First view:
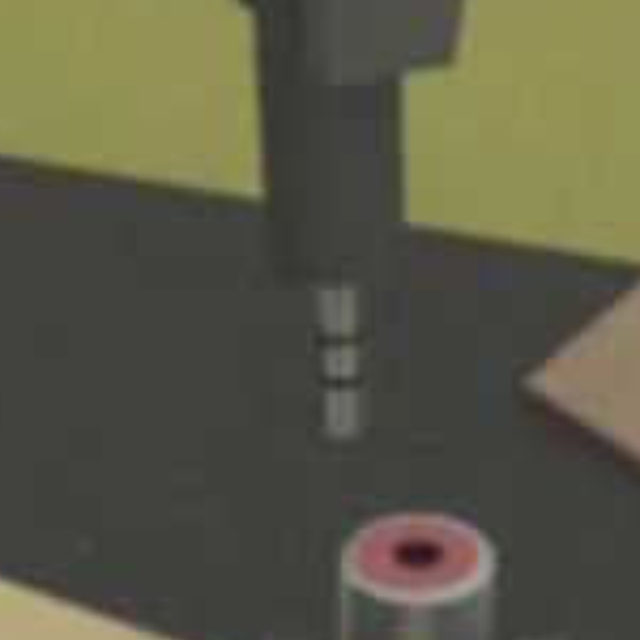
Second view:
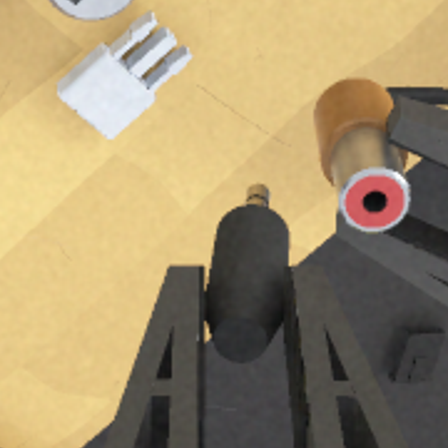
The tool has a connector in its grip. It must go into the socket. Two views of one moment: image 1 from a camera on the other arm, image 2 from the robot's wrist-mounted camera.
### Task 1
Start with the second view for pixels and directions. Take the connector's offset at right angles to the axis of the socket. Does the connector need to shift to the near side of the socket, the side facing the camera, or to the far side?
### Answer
far
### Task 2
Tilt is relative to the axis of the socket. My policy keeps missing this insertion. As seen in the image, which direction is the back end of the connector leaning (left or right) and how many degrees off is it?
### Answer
Left, 5 degrees
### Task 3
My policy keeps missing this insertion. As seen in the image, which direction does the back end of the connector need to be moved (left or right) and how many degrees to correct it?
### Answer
Right, 5 degrees
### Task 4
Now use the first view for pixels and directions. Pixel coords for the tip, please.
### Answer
(342, 429)
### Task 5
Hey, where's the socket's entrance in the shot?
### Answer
(417, 554)
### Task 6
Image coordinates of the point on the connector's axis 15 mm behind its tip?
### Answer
(335, 247)
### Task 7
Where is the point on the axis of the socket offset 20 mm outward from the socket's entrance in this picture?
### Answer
(423, 305)
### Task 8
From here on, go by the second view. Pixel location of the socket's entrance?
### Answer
(374, 201)
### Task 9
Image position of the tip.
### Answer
(258, 192)
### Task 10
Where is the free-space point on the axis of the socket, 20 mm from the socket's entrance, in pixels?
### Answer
(391, 268)
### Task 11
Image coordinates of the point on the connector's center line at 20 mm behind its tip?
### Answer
(250, 258)
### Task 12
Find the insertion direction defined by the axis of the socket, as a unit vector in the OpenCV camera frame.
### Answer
[0.00, -0.51, 0.86]
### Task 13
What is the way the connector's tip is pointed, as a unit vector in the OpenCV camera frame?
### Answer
[0.09, -0.50, 0.86]
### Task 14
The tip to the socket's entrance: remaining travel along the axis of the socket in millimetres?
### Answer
0.3 mm
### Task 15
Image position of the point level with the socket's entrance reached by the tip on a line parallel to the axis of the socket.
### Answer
(258, 191)
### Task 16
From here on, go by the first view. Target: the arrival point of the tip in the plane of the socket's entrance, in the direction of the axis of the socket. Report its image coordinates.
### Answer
(342, 432)
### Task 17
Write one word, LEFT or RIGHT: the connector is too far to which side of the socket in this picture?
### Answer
LEFT
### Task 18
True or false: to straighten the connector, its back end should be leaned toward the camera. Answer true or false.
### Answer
true
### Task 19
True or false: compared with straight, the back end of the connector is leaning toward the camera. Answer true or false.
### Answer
false
